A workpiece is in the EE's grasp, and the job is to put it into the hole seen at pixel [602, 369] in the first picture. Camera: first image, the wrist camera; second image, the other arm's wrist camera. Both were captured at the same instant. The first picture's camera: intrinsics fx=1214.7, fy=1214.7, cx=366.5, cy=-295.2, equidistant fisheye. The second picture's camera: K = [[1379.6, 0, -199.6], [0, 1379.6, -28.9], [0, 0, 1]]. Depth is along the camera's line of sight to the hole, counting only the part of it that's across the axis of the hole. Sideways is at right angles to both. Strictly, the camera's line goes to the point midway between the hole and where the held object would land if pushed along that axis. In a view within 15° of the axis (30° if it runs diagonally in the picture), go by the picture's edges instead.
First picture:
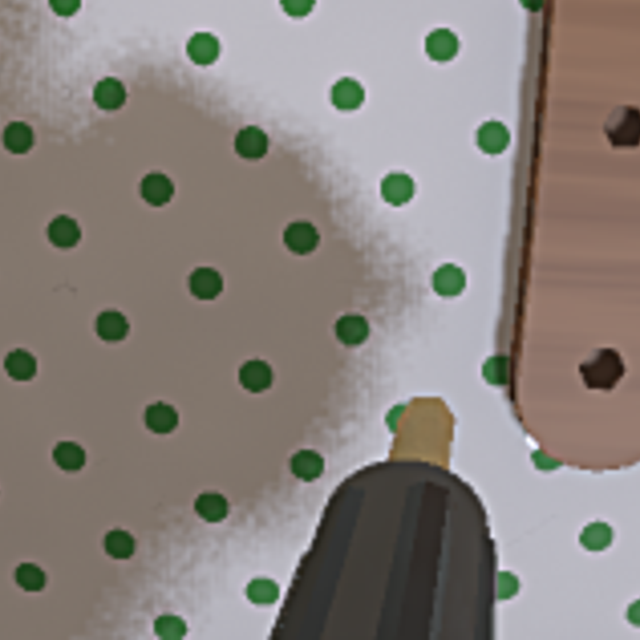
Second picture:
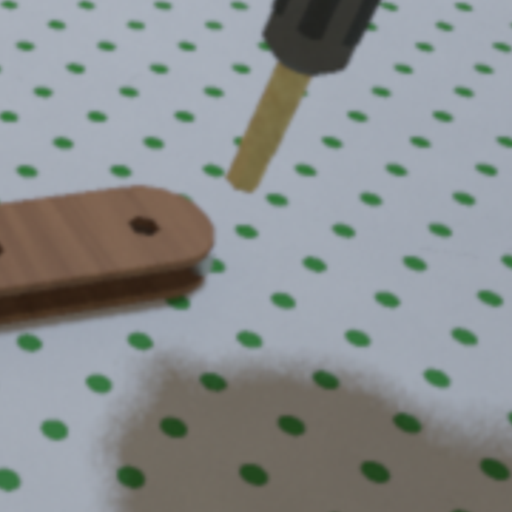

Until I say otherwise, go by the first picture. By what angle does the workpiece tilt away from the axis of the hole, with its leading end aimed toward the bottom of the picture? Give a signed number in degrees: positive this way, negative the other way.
-7
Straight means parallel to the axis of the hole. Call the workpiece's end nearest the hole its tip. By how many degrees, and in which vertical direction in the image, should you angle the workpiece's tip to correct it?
7° down
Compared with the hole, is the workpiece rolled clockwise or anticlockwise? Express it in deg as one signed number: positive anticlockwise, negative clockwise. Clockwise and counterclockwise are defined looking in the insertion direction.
+6
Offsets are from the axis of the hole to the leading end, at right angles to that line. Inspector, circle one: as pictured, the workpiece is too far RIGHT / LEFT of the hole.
Left
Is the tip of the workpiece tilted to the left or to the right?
The tip is tilted to the right.
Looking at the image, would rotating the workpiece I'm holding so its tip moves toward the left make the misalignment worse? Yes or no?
No
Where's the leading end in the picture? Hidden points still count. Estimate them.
[427, 417]
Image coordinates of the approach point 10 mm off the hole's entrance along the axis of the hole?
[614, 381]
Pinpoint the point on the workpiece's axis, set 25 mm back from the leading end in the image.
[412, 491]
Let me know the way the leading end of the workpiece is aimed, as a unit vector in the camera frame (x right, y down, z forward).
[0.11, 0.23, 0.97]
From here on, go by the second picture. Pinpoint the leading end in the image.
[241, 183]
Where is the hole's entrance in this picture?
[144, 226]
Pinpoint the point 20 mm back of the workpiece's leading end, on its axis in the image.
[275, 109]
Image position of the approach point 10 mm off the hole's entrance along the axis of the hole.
[150, 192]
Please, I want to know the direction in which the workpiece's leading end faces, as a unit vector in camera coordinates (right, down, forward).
[-0.19, 0.83, 0.52]
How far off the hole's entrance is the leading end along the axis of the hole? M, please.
0.034 m
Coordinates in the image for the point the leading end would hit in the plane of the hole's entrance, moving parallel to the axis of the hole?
[211, 308]
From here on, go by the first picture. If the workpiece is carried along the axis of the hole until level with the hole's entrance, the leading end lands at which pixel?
[416, 367]
